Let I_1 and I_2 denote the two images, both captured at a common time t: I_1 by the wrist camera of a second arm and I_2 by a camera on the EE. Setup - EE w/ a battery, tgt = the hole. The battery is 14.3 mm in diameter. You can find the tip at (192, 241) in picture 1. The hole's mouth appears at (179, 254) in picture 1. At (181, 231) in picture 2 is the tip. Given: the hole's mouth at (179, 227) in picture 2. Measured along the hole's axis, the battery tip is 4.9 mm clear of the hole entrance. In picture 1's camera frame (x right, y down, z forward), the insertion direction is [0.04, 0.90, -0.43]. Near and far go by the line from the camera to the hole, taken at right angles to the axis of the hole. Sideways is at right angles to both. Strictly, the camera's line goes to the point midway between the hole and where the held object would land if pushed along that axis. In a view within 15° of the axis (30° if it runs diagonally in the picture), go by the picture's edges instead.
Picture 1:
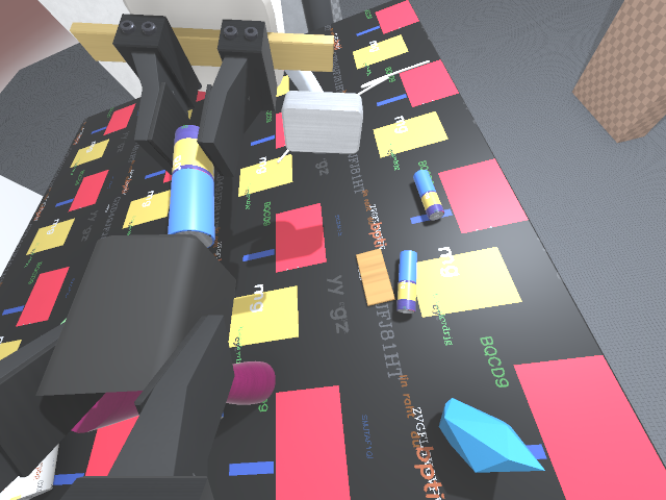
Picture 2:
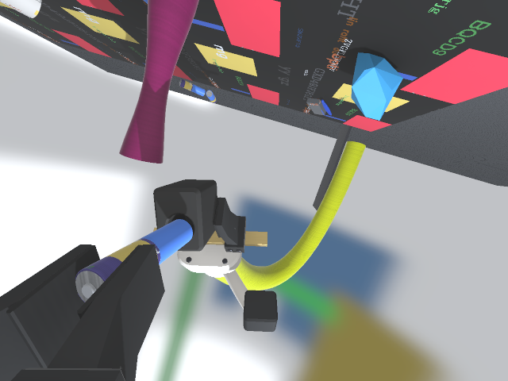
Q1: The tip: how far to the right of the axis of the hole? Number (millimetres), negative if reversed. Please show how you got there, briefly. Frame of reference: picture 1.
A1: Tip at (192, 241), hole at (179, 254)
Gap along the axis ≈ 4.9 mm
Pushed straight in, it lands at (189, 254)
Its miss has a component of 9.4 px to the right
Scale that way ≈ 3.42 px/mm
Offset = 9.4 / 3.42 = 2.7 mm
Answer: 2.7
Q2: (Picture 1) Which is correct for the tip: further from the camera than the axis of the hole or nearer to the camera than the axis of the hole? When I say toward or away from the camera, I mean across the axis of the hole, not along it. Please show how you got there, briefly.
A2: Picture 1: tip at (192, 241), hole at (179, 254)
Picture 2: tip at (181, 231), hole at (179, 227)
Let g be the gap along the axis, d the offset away from picture 1's camera, and s the offset to the right in picture 1
s ≈ 2.7 mm
In picture 1 it looks 5.2 mm out along the axis: 0.93 g - 0.38 d + 0.01 s = 5.2
In picture 2 it looks 2.2 mm across the axis (down is positive): -0.98 d + 0.18 s = 2.2
Solving: g = 4.8 mm, d = -1.7 mm
Answer: nearer
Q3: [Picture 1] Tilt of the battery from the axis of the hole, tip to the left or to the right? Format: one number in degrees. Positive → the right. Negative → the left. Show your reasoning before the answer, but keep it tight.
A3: Tip at (192, 241)
50 mm back along its center line: (194, 139)
If it were straight, that would be at (214, 137)
The difference has a component of 19.6 px to the left
At about 2.74 px/mm, that's 19.6 / 2.74 = 7.2 mm
Its tail end leans asin(7.2 / 50) = 8° that way, so its tip points to the right
Answer: 8
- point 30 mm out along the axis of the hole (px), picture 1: (196, 184)
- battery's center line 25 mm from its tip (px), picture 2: (149, 252)
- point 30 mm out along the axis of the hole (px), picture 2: (150, 252)
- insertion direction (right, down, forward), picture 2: [0.06, -0.18, 0.98]
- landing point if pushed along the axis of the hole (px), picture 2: (185, 227)
